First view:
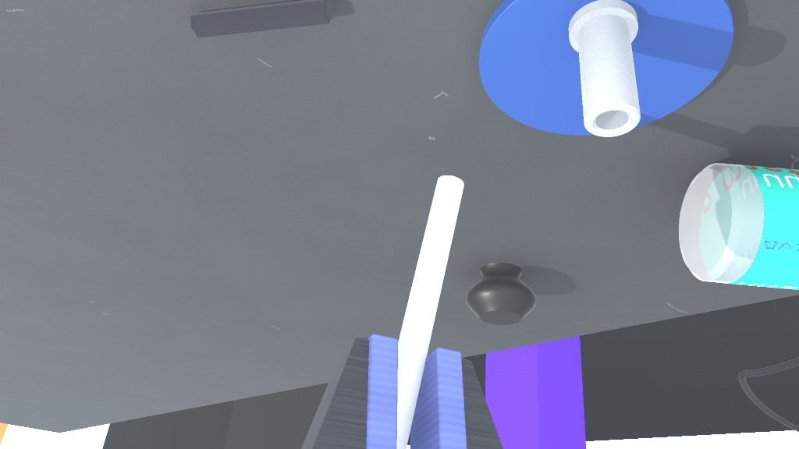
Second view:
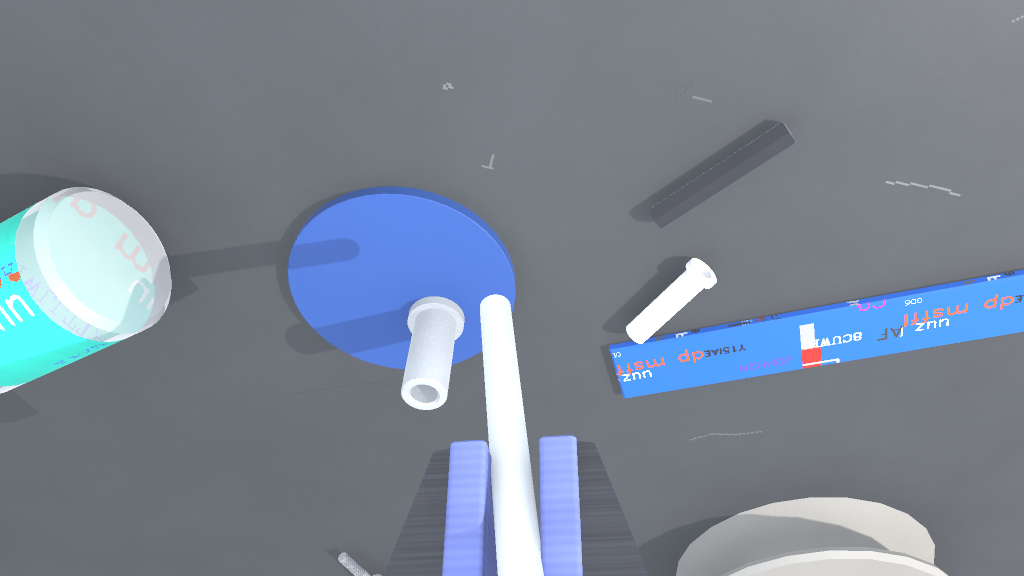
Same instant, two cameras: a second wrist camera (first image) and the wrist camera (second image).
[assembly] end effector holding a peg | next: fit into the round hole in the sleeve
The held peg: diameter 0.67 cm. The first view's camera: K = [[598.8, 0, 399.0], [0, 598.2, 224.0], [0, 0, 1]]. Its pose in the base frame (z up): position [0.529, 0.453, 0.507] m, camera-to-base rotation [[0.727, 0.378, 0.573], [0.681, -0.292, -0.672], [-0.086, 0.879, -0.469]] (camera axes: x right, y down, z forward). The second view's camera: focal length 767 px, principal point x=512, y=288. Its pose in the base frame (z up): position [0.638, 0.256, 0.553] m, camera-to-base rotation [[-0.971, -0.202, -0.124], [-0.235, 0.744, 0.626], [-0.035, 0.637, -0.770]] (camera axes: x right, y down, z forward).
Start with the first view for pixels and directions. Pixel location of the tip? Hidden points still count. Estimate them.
x=450, y=182

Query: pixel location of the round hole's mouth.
x=612, y=122

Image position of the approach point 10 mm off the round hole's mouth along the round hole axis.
x=615, y=159

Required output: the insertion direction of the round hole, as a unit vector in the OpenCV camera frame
[0.09, -0.88, 0.47]

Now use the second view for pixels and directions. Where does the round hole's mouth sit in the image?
x=423, y=395

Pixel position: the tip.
x=495, y=307

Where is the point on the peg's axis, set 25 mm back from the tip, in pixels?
x=502, y=382

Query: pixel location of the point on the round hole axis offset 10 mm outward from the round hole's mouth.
x=418, y=426

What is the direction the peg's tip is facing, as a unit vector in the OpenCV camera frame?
[-0.07, -0.55, 0.83]

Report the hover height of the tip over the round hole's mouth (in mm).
5.4

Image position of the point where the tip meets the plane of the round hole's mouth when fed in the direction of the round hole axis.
x=496, y=291

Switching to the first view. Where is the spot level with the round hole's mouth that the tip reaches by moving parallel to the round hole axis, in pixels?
x=451, y=164

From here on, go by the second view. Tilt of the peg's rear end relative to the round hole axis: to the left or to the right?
right

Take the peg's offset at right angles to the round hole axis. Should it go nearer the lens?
No

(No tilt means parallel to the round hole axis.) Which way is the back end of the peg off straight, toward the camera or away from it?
Toward the camera, by 7°.

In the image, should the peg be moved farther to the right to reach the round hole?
No

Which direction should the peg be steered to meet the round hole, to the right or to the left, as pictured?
It should be steered to the left.

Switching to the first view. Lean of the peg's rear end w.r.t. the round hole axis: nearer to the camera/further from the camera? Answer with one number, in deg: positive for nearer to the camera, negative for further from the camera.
-1
